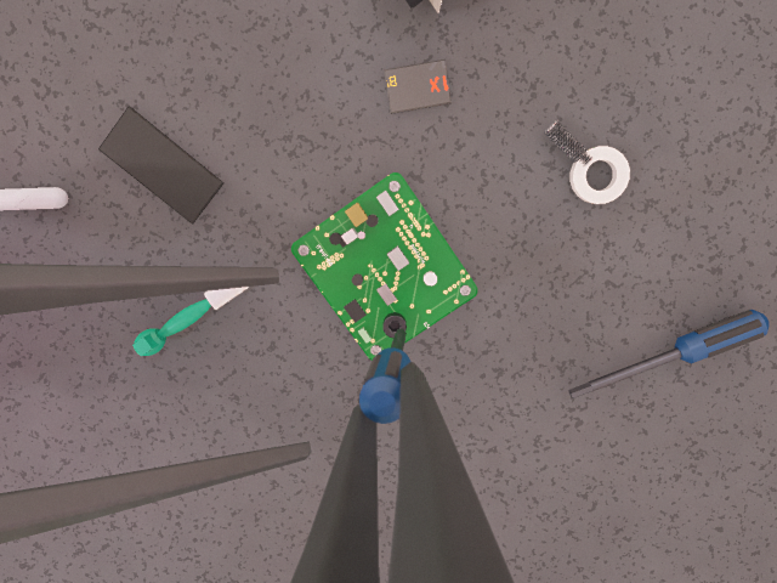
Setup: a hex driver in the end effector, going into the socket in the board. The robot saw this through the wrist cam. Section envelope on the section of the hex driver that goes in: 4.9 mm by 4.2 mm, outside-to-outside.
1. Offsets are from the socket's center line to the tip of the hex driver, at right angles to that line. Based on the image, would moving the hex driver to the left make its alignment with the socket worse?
No
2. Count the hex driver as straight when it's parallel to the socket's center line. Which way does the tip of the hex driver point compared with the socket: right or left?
Right
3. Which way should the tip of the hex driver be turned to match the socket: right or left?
Left
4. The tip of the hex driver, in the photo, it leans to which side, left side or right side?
right
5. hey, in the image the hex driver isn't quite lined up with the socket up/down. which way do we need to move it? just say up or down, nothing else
down
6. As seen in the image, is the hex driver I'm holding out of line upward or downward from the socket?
upward
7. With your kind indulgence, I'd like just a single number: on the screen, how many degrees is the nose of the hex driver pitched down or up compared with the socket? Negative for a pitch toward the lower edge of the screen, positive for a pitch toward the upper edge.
-4°
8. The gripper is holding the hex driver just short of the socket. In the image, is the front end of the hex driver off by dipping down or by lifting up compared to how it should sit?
down
